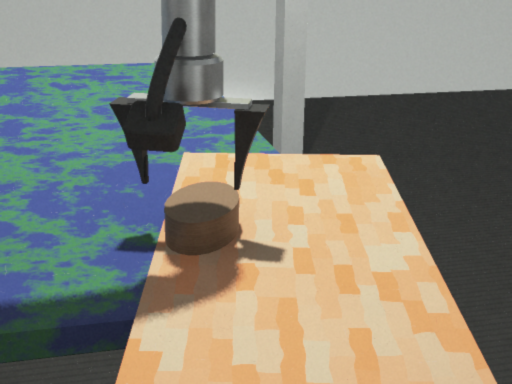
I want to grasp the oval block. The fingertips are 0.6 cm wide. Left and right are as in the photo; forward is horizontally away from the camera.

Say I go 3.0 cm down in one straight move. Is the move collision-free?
No
